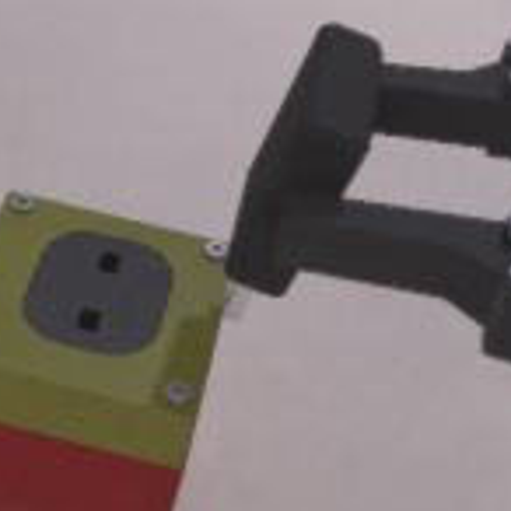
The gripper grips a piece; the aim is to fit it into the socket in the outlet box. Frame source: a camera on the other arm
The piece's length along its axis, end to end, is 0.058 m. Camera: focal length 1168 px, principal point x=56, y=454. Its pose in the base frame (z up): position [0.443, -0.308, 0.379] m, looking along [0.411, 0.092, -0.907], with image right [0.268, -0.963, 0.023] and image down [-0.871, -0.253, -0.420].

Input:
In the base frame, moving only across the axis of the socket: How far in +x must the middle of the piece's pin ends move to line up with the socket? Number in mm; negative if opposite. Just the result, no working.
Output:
-0.4
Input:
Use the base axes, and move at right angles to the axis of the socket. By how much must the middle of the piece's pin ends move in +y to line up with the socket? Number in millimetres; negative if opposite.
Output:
32.5
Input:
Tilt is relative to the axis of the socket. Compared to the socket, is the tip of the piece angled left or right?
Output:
Left.
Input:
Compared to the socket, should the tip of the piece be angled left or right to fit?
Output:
Right.
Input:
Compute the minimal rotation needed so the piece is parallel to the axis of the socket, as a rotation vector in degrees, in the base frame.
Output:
[-9, -2, 2]
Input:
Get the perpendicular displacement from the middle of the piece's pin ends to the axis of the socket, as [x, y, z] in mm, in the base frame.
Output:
[-0.4, 32.5, 0.1]
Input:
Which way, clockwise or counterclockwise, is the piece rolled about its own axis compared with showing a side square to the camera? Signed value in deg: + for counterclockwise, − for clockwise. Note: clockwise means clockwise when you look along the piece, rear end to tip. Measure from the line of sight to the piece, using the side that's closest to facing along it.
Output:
9
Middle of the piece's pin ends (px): x=237, y=283
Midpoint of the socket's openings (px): x=99, y=290
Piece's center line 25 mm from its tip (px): x=279, y=204
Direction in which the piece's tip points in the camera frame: [-0.26, 0.59, 0.76]
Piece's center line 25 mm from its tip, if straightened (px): x=261, y=200
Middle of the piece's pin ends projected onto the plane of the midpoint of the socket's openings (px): x=226, y=320
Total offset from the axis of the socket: 32.5 mm
